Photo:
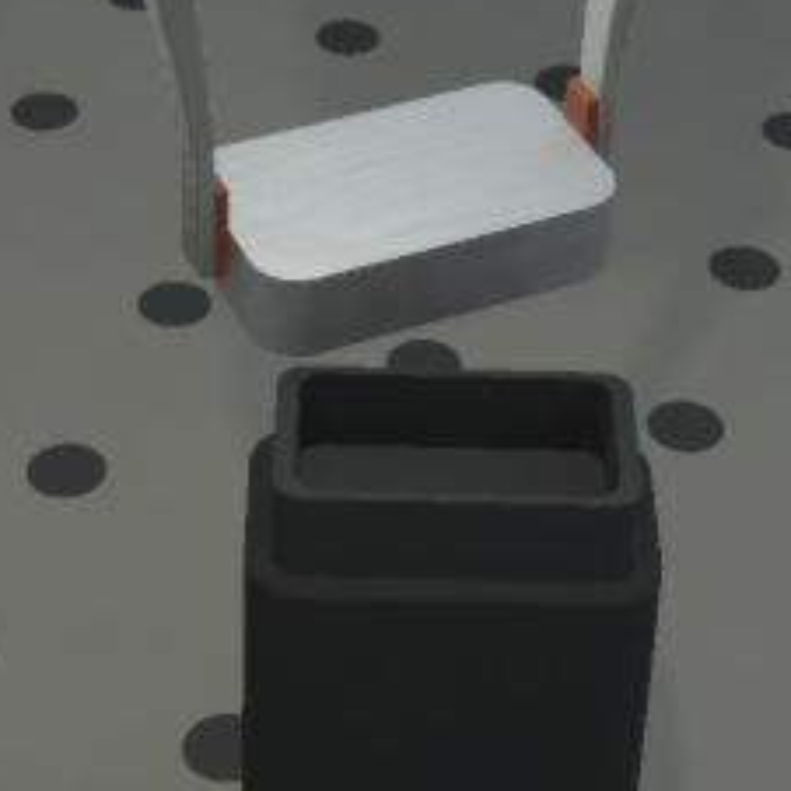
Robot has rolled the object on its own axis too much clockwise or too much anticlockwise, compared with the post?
anticlockwise
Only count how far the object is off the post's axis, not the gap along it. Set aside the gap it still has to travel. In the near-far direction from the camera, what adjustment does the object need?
Move it nearer the camera.
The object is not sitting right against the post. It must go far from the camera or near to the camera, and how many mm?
Near to the camera, by 31.1 mm.
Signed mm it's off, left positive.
9.4 mm
